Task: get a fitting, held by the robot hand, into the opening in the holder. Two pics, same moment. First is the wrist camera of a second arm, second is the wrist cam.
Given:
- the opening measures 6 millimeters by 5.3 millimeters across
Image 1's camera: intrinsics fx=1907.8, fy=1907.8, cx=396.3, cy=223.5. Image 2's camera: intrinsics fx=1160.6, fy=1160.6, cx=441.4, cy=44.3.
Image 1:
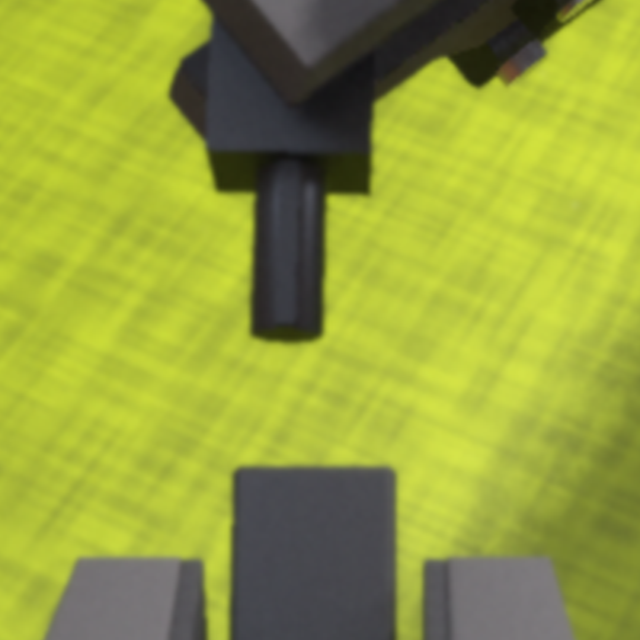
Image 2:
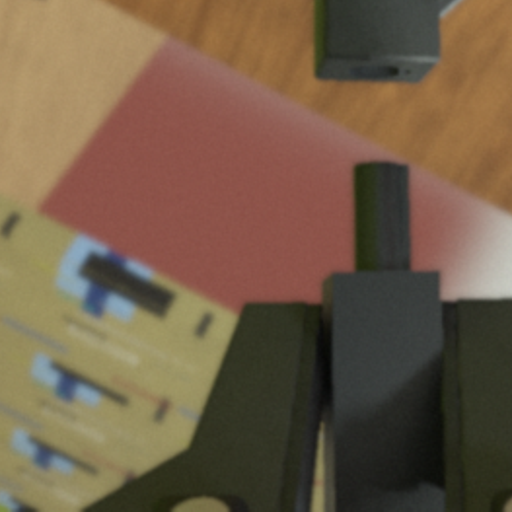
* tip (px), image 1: [286, 336]
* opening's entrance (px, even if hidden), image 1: [318, 477]
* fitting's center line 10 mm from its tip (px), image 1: [291, 179]
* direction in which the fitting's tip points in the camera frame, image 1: [-0.01, 0.97, -0.26]
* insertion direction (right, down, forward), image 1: [0.00, 0.96, -0.26]
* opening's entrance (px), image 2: [375, 71]
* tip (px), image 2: [376, 164]
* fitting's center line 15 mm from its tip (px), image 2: [379, 326]
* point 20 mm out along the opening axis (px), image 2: [377, 285]
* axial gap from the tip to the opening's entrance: 8.6 mm
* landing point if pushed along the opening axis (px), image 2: [375, 76]
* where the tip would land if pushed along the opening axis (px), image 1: [284, 476]

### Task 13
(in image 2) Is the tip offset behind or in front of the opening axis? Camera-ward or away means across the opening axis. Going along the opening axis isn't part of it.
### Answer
behind

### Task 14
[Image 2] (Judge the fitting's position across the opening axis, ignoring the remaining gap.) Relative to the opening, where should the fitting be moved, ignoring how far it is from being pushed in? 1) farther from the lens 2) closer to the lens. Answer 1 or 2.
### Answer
2

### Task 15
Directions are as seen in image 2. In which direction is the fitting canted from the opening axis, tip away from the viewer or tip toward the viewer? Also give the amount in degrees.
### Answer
1° away

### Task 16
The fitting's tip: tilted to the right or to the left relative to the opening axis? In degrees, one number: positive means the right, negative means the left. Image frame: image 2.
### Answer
-1

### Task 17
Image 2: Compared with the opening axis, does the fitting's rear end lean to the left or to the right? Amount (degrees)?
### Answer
1° right
